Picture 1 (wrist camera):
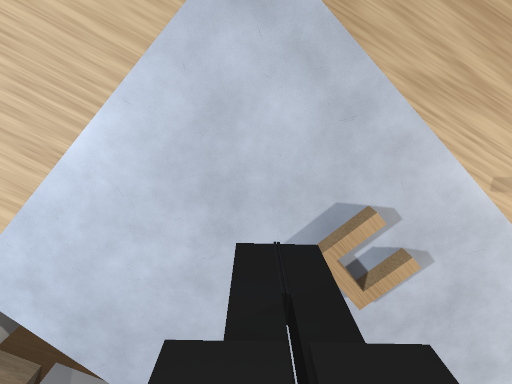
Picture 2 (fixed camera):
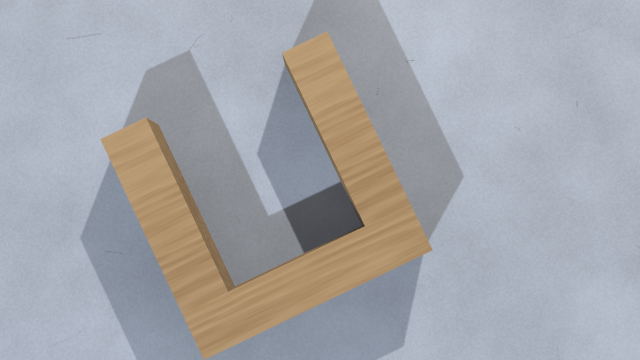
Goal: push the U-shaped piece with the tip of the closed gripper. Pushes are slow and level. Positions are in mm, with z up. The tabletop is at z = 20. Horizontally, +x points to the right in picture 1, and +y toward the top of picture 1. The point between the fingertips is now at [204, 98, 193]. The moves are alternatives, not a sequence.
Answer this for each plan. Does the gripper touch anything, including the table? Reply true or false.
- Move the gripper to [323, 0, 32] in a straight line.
true
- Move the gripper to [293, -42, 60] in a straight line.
false
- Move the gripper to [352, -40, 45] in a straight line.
false
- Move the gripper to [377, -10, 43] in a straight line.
false
